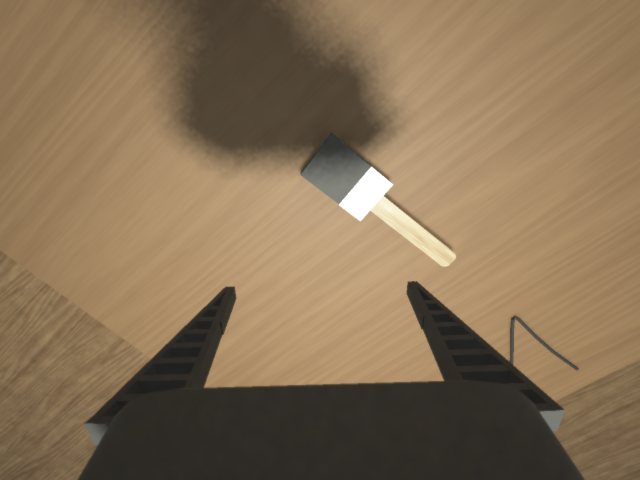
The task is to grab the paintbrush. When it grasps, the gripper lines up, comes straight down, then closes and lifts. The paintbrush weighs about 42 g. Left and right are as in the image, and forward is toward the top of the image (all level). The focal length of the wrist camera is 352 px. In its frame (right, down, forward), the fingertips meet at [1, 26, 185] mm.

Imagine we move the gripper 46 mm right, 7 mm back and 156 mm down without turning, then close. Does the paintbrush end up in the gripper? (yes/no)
yes

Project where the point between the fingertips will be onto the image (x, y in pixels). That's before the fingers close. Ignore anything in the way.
[367, 204]

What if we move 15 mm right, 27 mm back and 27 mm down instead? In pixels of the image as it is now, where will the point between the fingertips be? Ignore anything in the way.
[344, 302]

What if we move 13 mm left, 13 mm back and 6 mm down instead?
[298, 304]

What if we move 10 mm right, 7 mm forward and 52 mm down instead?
[335, 236]

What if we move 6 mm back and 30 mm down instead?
[320, 270]

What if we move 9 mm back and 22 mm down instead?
[320, 282]

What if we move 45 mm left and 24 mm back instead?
[239, 327]

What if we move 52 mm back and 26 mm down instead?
[320, 335]

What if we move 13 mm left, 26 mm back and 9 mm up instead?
[297, 340]
